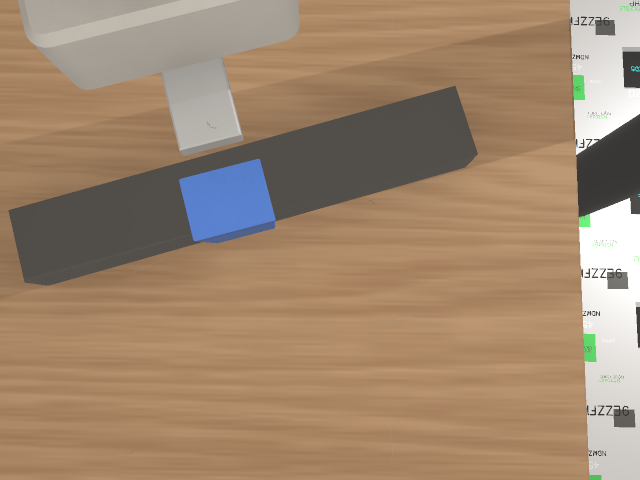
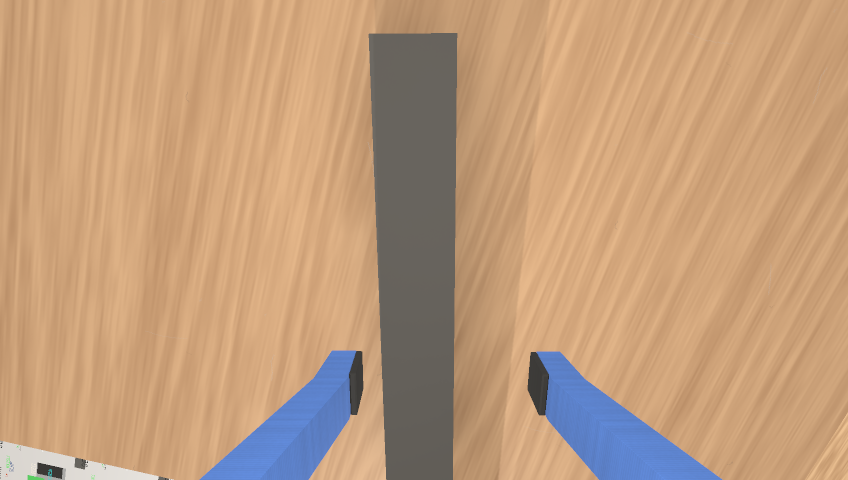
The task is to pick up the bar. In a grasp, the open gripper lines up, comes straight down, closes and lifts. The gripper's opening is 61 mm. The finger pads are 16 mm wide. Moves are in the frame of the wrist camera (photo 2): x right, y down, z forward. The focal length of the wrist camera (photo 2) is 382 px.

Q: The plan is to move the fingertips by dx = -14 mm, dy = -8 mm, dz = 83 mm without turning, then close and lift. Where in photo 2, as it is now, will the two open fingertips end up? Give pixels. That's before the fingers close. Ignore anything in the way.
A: (361, 307) and (465, 307)

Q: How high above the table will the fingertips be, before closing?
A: 10 mm

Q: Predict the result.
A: It's held firmly, and lifts cleanly.
